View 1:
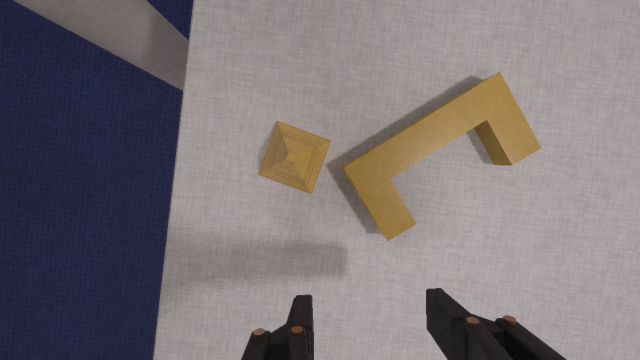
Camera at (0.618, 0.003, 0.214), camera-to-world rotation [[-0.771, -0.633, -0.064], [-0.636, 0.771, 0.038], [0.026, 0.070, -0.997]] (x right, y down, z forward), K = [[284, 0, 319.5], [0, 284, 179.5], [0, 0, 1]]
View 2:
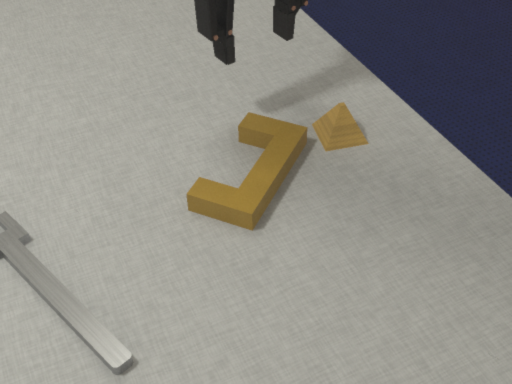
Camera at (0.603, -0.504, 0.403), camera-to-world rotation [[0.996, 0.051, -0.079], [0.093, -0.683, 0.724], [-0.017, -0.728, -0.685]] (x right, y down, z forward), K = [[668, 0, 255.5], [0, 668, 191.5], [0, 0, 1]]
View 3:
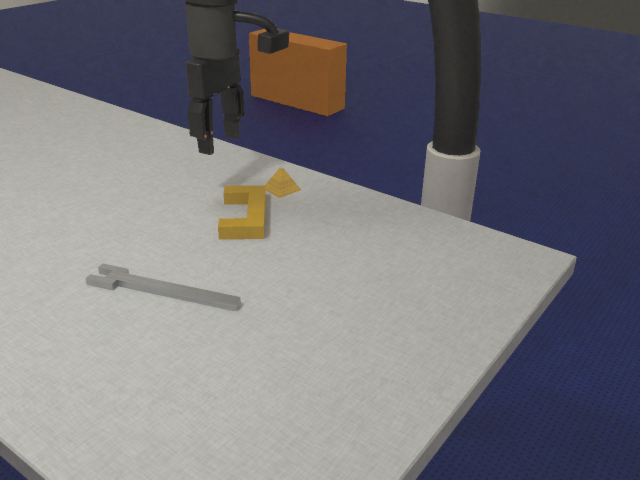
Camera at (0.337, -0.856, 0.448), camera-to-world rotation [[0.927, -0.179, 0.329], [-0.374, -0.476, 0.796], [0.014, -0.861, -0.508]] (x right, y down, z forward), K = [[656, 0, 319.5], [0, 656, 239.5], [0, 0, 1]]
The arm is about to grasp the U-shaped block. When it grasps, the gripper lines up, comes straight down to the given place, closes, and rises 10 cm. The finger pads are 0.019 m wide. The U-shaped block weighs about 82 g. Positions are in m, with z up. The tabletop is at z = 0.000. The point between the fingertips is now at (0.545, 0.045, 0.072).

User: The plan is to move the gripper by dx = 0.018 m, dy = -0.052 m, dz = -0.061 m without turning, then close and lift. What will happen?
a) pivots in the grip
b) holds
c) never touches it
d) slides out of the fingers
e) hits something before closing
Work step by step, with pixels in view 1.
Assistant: Open fingertips: (338, 199) and (419, 195)
Their height above the table: 0.011 m
Way in: clear.
The fingers overlap it by 0.009 m from their tips.
Width at the pads: 0.038 m
Once gripped, the pads press on it head-on.
Weight: about 82 g
Center of mass: (432, 149), 0.053 m horizontally from the middle of where it's gripped
The pads can hold that.
Answer: b

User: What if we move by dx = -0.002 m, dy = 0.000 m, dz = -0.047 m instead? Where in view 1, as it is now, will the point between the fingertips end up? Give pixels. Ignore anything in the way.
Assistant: (357, 277)

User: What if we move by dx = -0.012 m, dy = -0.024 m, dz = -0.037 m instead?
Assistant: (395, 265)

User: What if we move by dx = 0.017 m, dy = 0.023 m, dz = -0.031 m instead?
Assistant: (315, 297)

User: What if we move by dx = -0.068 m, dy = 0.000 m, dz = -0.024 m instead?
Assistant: (445, 357)
